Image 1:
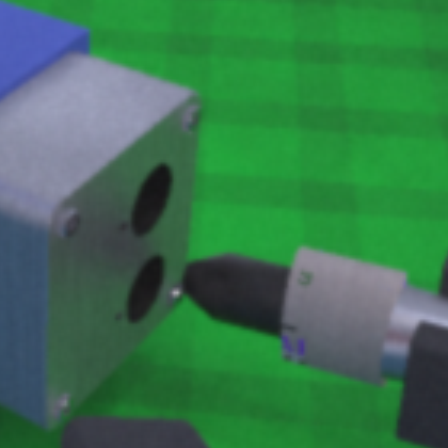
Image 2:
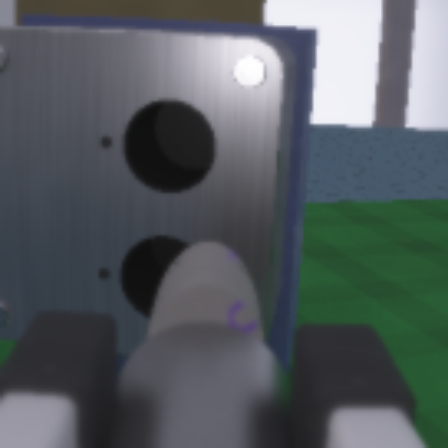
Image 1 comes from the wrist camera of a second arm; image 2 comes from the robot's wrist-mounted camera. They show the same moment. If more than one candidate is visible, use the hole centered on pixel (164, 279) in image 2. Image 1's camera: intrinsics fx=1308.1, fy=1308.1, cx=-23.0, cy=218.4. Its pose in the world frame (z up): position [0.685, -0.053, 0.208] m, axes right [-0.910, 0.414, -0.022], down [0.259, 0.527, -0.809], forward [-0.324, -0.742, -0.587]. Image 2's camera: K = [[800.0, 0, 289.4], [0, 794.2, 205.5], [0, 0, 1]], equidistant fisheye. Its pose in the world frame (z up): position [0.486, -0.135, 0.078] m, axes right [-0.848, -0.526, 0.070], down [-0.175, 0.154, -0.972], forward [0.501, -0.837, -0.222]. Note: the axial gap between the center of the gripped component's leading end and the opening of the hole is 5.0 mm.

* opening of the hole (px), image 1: (145, 289)
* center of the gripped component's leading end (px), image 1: (187, 276)
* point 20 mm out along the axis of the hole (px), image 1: (231, 326)
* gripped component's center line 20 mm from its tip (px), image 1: (279, 301)
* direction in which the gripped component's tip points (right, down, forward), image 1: [-0.87, -0.23, 0.43]
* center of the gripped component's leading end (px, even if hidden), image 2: (207, 292)
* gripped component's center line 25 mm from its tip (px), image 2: (205, 345)
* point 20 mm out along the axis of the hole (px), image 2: (134, 321)
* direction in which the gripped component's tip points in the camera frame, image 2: [-0.09, -0.18, 0.98]
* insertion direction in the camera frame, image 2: [0.07, -0.22, 0.97]
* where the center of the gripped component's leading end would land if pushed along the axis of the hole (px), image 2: (212, 282)
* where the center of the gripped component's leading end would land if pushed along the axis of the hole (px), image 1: (166, 268)
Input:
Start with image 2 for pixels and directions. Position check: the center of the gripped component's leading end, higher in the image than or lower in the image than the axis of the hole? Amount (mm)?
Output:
0.2 mm lower
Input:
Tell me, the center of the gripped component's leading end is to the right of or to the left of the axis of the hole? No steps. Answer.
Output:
right
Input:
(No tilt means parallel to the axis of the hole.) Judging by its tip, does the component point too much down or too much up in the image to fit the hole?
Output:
down
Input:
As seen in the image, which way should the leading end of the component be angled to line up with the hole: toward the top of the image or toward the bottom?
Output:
top
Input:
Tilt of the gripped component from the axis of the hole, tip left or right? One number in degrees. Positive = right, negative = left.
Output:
-8.9
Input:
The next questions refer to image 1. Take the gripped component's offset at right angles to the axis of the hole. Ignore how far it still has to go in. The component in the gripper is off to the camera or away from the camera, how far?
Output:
Away from the camera, 5.9 mm.
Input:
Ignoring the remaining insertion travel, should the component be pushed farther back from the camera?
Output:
No.
